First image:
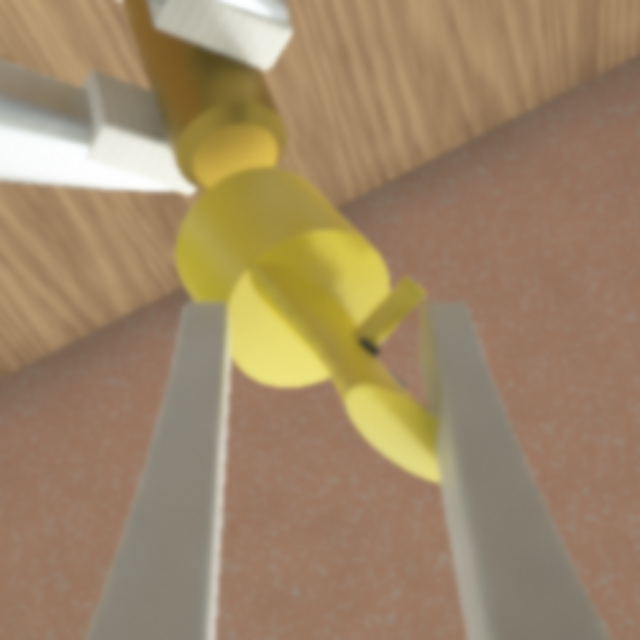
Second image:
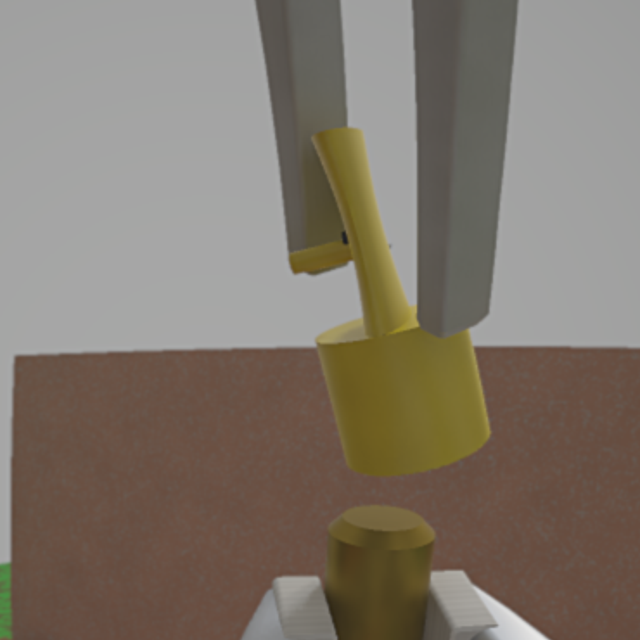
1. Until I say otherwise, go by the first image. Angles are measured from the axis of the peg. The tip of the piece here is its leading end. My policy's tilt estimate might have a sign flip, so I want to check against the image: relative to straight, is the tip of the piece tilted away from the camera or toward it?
The tip is tilted away from the camera.
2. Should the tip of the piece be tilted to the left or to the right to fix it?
The tip should be tilted to the right.
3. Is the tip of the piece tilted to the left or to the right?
The tip is tilted to the left.
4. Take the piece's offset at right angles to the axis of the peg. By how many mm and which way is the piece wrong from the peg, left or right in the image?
2 mm left
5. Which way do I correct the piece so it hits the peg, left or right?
right
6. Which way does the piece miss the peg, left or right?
left
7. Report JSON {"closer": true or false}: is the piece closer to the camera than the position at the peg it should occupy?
{"closer": false}
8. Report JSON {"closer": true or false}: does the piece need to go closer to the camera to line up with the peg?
{"closer": true}
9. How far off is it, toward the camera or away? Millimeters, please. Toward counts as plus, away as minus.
-6 mm
